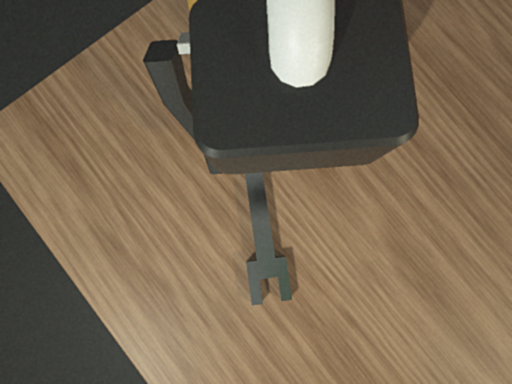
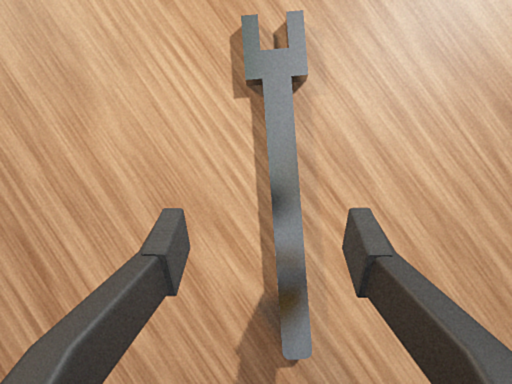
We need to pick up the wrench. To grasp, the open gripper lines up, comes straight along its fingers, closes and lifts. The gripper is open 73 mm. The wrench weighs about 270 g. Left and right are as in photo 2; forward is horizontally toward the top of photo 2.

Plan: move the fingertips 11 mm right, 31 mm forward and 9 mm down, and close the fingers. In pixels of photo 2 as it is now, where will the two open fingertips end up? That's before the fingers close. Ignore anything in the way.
[214, 166] and [362, 165]

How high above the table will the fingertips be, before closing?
29 mm

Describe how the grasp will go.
The fingers miss it, and close on air.

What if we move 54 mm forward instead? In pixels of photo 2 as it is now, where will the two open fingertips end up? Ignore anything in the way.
[188, 114] and [343, 112]

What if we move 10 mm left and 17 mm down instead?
[176, 226] and [316, 226]

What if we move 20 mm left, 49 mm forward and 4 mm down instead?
[149, 128] and [299, 126]

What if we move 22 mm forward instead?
[187, 181] and [343, 181]
